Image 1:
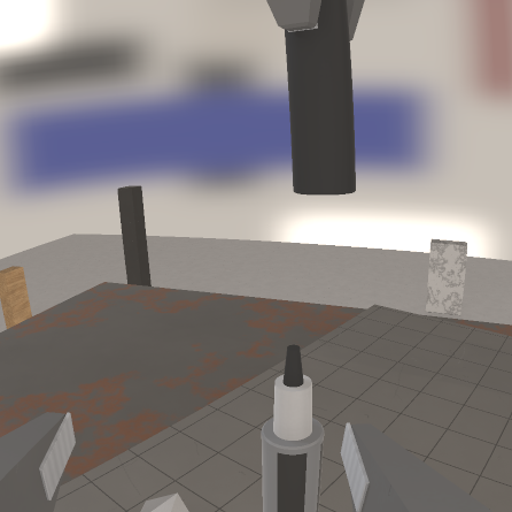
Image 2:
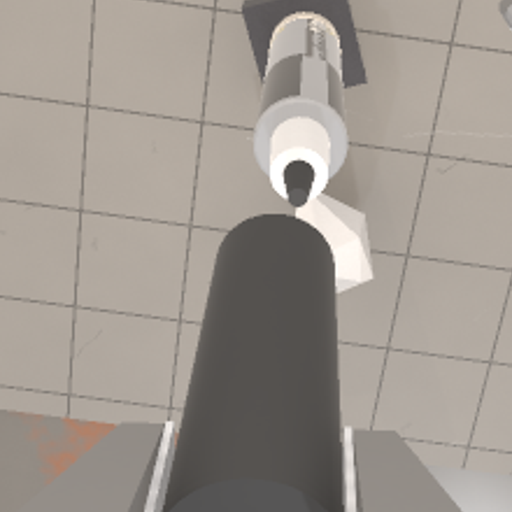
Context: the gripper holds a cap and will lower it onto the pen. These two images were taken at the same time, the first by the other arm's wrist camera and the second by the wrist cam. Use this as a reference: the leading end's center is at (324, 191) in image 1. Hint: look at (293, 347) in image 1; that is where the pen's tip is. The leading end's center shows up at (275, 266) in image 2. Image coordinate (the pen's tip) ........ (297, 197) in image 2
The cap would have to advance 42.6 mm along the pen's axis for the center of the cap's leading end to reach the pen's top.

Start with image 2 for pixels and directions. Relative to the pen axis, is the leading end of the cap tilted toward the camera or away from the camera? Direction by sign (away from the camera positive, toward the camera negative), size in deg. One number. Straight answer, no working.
-1
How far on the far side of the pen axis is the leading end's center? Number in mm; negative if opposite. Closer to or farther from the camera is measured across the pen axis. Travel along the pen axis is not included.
-7.9
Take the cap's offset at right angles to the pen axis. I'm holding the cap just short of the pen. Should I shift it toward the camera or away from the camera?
I should shift it away from the camera.
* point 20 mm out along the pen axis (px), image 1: (293, 277)
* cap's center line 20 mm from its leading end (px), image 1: (321, 110)
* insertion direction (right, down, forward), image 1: [0.05, 0.94, 0.34]
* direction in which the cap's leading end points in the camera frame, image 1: [0.06, 0.94, 0.34]
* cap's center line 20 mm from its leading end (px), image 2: (267, 350)
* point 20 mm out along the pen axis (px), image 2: (295, 247)
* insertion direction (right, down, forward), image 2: [0.02, -0.38, 0.93]
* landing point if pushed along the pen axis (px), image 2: (285, 153)
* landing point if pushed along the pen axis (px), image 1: (323, 350)
